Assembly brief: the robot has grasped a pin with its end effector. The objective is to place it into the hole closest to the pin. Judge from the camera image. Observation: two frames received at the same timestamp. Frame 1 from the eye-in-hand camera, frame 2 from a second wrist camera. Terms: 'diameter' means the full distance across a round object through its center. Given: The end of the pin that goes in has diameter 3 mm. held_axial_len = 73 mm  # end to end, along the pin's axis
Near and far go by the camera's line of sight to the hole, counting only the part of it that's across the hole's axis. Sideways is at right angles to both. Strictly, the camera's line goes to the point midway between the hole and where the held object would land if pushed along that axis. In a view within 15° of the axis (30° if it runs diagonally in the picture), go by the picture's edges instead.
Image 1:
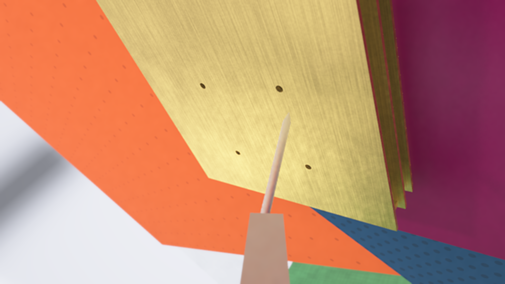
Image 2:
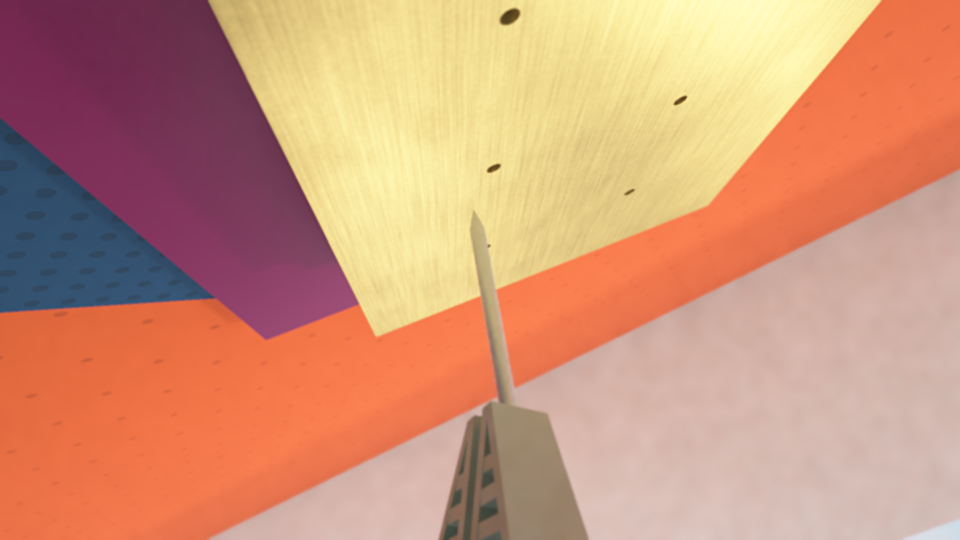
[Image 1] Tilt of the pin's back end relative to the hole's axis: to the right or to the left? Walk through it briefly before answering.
Tip at (289, 112)
30 mm back along its center line: (272, 181)
If it were straight, that would be at (246, 168)
The difference has a component of 28.8 px to the right
At about 2.97 px/mm, that's 28.8 / 2.97 = 9.7 mm
Its back end leans asin(9.7 / 30) = 19° that way, so its tip points to the left
Answer: Right
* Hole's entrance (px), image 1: (279, 88)
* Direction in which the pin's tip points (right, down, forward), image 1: [0.24, -0.82, 0.53]
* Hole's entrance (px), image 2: (493, 168)
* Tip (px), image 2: (473, 210)
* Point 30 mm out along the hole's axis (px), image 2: (553, 291)
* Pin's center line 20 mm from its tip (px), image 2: (488, 296)
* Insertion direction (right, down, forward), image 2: [-0.39, -0.87, 0.30]
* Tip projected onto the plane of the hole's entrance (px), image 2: (456, 172)
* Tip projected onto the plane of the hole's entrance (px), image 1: (300, 98)

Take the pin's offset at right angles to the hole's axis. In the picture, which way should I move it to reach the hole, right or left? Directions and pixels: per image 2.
right

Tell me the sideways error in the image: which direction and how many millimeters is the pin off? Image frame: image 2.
Left, 7.5 mm
